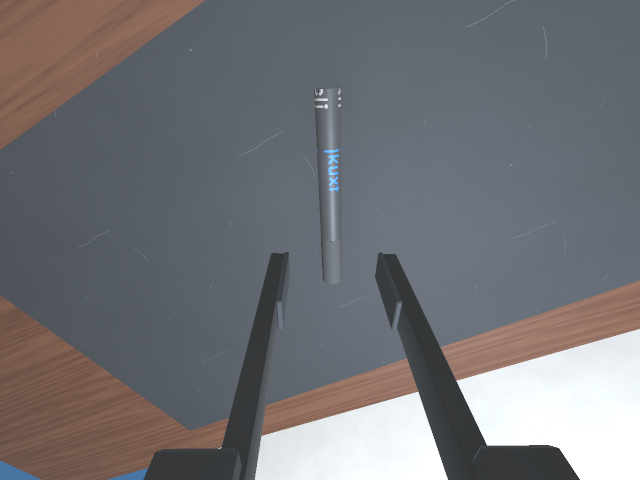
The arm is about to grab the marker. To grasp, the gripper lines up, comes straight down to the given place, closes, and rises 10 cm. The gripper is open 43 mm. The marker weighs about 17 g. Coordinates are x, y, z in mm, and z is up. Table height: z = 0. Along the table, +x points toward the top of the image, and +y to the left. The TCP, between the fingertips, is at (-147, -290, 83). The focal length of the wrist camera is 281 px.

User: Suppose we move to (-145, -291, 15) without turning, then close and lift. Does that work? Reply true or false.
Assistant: false
